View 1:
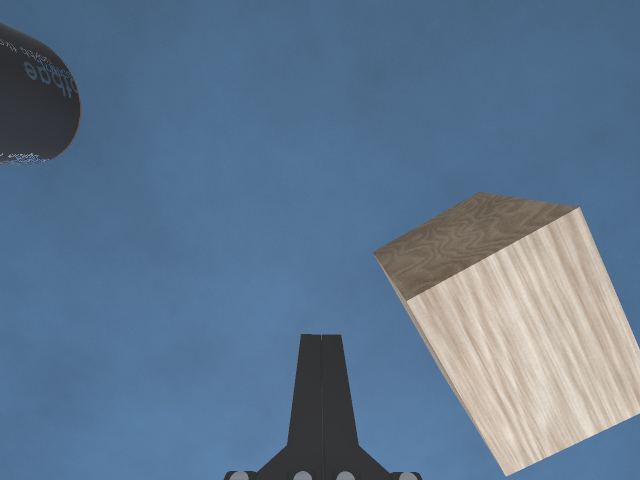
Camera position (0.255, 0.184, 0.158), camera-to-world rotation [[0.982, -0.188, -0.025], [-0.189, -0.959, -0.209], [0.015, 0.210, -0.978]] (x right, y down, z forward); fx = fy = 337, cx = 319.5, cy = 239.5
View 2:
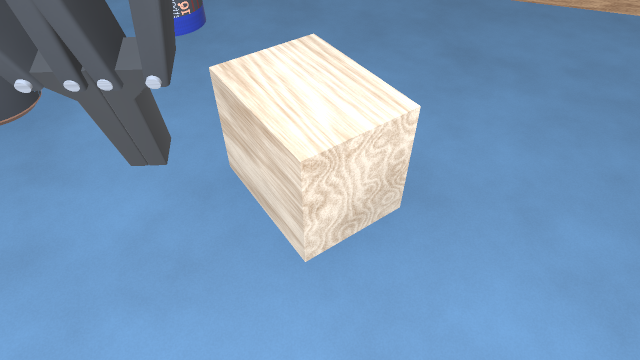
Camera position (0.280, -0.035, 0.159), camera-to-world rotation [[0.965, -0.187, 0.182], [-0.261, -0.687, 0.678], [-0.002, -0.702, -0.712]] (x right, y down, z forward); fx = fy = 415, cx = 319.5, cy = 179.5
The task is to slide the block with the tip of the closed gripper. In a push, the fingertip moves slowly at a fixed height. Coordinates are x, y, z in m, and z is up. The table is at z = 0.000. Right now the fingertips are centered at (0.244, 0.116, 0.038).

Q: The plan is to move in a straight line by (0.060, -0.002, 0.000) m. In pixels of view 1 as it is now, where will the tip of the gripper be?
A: (473, 325)

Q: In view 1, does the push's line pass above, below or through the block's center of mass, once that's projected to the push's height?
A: Through it

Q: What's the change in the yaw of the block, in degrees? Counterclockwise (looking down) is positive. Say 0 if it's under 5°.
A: 0

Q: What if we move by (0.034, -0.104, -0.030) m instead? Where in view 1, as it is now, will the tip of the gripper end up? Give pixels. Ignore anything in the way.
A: (417, 479)

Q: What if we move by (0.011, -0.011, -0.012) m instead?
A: (350, 353)

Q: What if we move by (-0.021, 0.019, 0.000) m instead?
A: (256, 315)

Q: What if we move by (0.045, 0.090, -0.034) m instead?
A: (382, 102)
